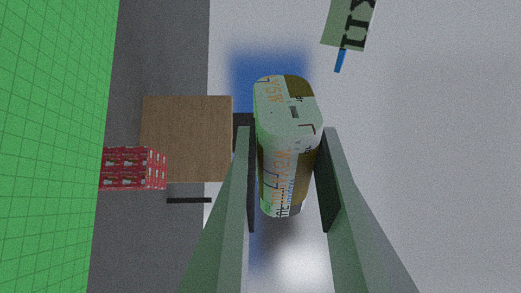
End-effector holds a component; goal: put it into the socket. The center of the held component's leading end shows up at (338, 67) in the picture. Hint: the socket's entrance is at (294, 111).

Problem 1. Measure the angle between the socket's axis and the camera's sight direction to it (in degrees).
51°
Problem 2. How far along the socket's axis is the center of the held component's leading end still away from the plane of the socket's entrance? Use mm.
14.4 mm
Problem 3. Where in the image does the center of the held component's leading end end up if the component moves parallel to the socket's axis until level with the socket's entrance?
(326, 116)
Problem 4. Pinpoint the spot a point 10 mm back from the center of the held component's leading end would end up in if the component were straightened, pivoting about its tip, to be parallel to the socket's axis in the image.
(350, 19)
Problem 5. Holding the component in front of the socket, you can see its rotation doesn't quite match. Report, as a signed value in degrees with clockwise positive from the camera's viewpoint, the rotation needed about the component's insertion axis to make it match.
-28 degrees
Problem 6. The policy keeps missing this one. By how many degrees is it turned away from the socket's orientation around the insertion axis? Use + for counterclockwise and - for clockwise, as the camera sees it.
-28°
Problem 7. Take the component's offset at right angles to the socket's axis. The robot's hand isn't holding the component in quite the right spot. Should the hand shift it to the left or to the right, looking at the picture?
It should shift it to the left.
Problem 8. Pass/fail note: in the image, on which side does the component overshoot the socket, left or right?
Right
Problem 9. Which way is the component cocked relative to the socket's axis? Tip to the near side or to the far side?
Far side
